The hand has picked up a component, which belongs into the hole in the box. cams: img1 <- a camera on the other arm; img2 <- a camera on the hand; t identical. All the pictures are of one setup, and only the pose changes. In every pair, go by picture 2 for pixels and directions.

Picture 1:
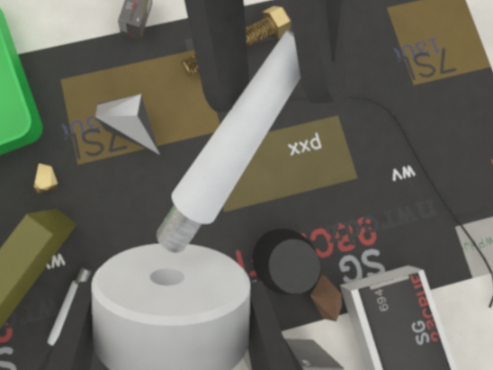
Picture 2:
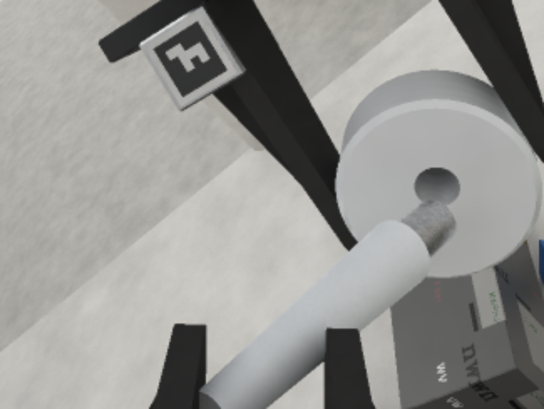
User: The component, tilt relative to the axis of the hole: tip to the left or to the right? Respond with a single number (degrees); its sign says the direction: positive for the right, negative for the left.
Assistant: 32
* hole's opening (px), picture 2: (437, 187)
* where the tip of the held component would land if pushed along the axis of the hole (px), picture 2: (436, 193)
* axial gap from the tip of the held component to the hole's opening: 9.2 mm

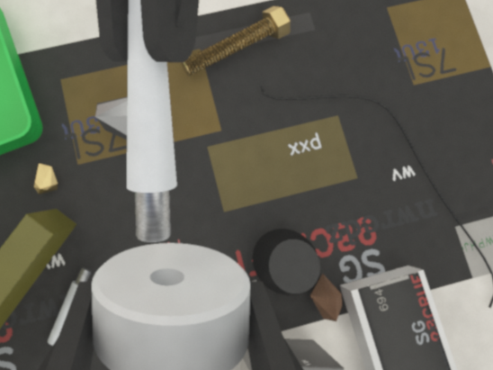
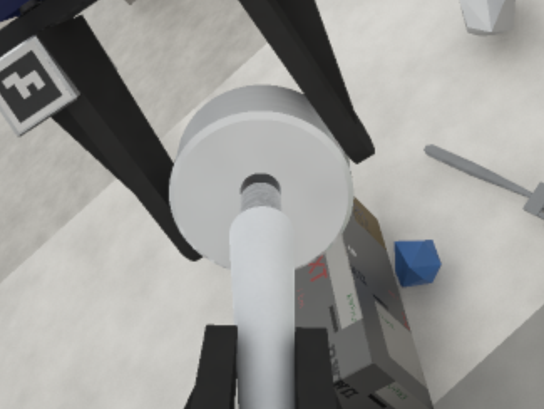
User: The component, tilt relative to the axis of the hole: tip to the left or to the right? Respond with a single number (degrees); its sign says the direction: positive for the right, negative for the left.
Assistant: -2
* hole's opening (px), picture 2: (260, 191)
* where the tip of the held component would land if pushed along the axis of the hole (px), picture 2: (262, 169)
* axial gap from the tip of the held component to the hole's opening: 12.8 mm

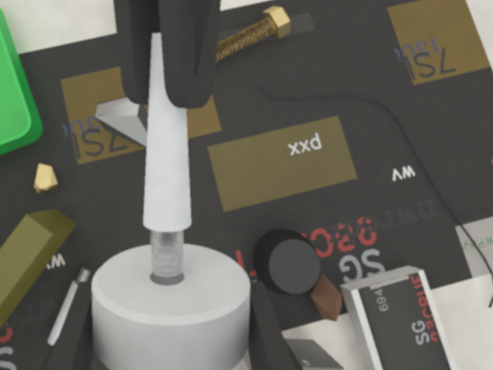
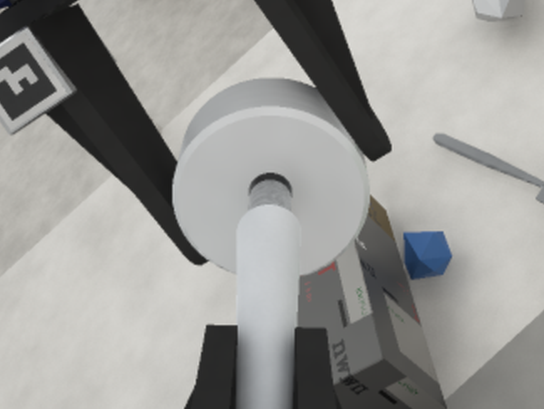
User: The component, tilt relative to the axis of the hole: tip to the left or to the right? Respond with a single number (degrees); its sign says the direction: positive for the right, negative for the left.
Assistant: 0
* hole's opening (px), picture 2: (270, 192)
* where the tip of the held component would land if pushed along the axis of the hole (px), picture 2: (270, 192)
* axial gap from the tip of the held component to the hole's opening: 2.0 mm
